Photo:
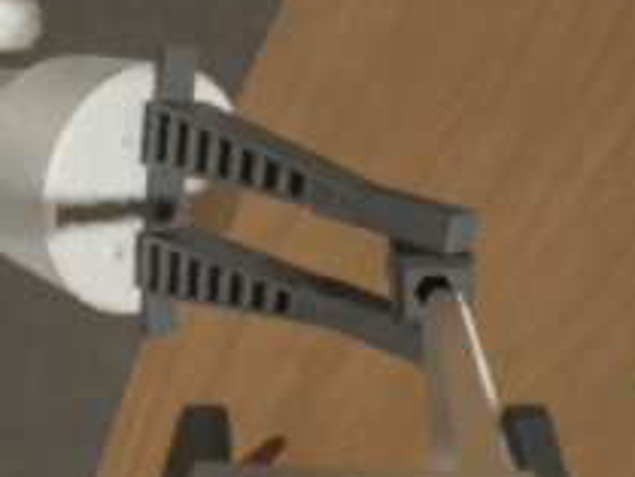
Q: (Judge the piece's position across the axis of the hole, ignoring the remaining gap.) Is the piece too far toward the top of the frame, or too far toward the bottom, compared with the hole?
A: Too far toward the top

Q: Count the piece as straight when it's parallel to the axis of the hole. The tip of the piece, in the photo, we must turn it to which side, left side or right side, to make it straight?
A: left

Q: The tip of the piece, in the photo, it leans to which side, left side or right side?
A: right

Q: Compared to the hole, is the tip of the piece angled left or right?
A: Right.
